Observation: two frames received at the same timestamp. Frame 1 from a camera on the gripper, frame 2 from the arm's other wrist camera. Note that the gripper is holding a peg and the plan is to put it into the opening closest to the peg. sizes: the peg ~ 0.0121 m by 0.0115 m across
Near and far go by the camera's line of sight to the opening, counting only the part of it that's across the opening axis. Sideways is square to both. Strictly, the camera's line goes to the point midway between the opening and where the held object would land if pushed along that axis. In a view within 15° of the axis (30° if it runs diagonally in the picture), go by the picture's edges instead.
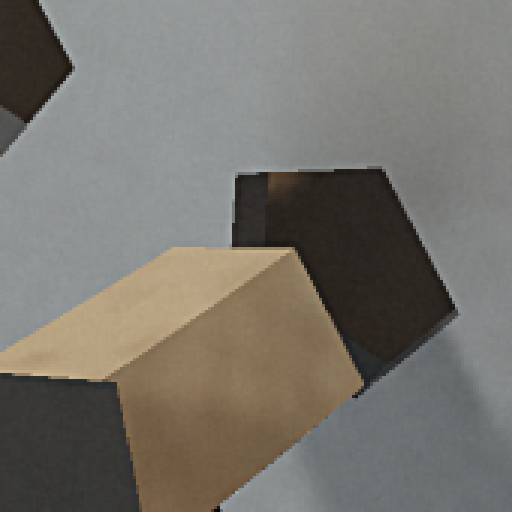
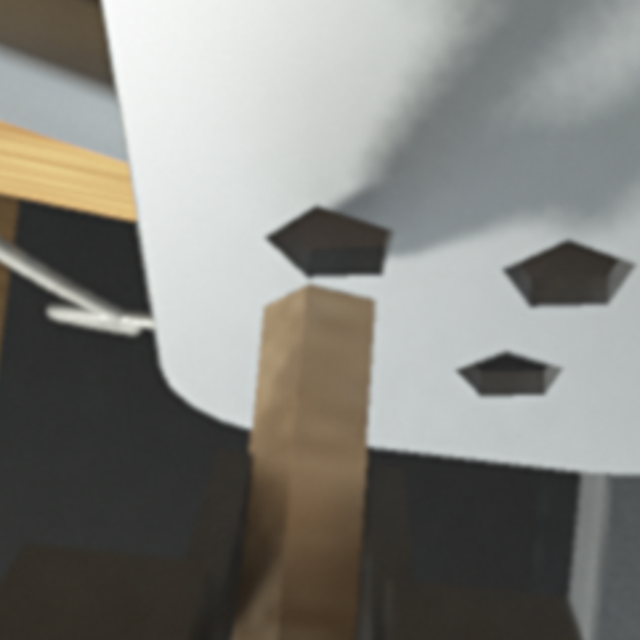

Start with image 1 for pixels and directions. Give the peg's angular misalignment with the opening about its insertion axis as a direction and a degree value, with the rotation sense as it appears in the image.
anticlockwise 1.9 deg
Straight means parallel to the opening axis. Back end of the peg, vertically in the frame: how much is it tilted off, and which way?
4.3°, up
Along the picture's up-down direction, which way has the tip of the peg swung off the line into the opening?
Downward
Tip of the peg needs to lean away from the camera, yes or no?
Yes
